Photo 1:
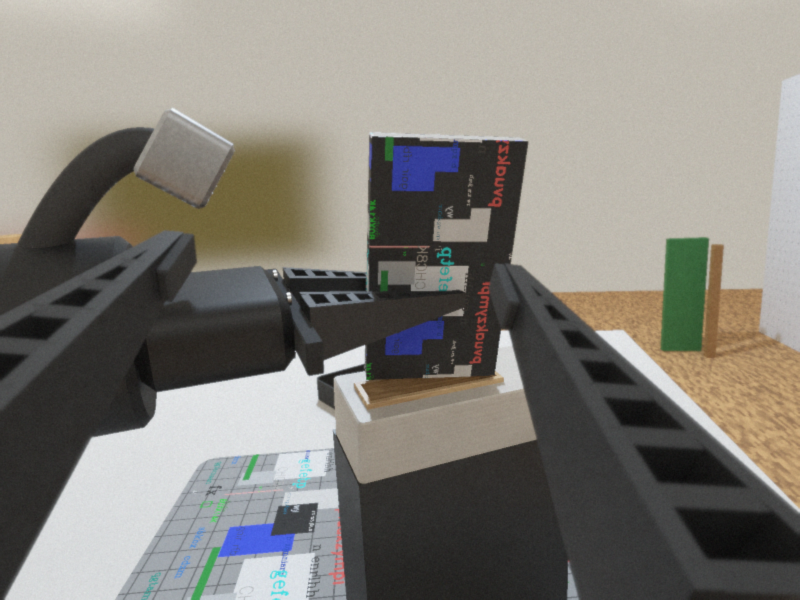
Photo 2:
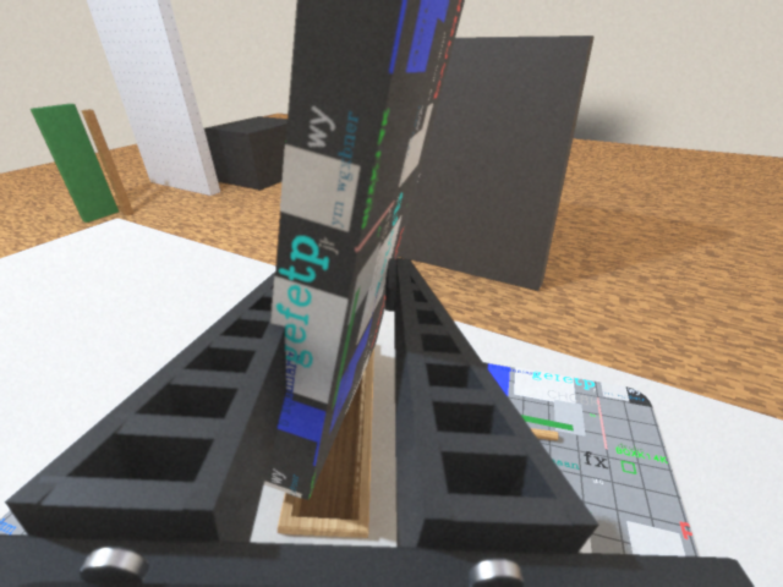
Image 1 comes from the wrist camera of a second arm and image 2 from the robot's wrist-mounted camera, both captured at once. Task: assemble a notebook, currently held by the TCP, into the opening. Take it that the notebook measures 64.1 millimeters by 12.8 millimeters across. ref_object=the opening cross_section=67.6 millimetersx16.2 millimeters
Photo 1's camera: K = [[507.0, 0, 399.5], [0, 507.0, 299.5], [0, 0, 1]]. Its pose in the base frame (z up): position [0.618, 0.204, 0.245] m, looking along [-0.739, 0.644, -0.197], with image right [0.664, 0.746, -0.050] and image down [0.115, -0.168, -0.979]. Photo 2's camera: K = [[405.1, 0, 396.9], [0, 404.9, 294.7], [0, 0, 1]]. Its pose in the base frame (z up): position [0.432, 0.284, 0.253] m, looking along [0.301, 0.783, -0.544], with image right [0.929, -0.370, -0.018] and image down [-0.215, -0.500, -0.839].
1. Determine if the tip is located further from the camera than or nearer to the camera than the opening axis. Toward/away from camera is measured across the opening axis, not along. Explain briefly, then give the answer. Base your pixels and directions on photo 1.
Photo 1: tip at (429, 370), opening at (429, 379)
Photo 2: tip at (330, 398), opening at (338, 408)
Let g be the gap along the axis, d the offset away from photo 1's camera, and s the offset to the right in photo 1
s ≈ -0.5 mm
In photo 1 it looks 4.4 mm out along the axis: 0.87 g + 0.49 d = 4.4
In photo 2 it looks -2.8 mm across the axis (right is positive): -0.9 d + 0.44 s = -2.8
Solving: g = 3.4 mm, d = 2.9 mm
So: Further
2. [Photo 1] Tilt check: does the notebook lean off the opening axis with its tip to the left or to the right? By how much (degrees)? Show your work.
Tip at (429, 370)
50 mm back along its center line: (436, 278)
If it were straight, that would be at (433, 275)
The difference has a component of 3.9 px to the right
At about 2.16 px/mm, that's 3.9 / 2.16 = 1.8 mm
Its rear end leans asin(1.8 / 50) = 2° that way, so its tip points to the left
So: Left, 2°
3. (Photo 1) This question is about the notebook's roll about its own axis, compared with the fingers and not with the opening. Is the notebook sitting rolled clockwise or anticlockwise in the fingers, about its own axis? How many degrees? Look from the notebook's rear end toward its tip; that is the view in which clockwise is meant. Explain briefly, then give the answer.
Across its tip, its midline runs from (365, 372) to (490, 368)
Square in the fingers, that would run from (368, 381) to (484, 361)
So it's rolled about 14° clockwise
So: Clockwise, 14°
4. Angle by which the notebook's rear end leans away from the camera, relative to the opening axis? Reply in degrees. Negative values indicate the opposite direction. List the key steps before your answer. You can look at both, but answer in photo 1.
If it were straight, the notebook would be seen about 61° from end-on
It's seen about 58° from end-on
Its rear end leans 61 - 58 = 3° nearer to the camera, so its tip points further from the camera
So: -3
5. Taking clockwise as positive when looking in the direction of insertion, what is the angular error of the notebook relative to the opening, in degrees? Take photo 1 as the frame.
14°
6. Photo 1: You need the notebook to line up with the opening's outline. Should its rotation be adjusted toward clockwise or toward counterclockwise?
It should be adjusted toward counterclockwise.
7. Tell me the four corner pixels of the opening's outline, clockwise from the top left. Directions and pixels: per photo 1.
(360, 384), (480, 361), (497, 375), (370, 400)
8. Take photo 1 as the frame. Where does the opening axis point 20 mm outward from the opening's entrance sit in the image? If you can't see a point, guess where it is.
(431, 343)
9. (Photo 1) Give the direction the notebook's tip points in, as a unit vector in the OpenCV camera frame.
[-0.05, 0.91, 0.41]
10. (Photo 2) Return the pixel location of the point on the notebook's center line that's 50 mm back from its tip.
(358, 254)
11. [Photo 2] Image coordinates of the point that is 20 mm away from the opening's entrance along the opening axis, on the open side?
(343, 360)
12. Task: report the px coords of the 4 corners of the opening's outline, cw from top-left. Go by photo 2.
(325, 337), (367, 341), (358, 520), (290, 516)
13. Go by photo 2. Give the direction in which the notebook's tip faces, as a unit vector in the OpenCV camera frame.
[-0.22, 0.82, 0.52]
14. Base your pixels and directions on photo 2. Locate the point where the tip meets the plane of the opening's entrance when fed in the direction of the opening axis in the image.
(329, 406)
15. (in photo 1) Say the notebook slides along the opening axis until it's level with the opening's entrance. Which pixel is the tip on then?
(428, 376)
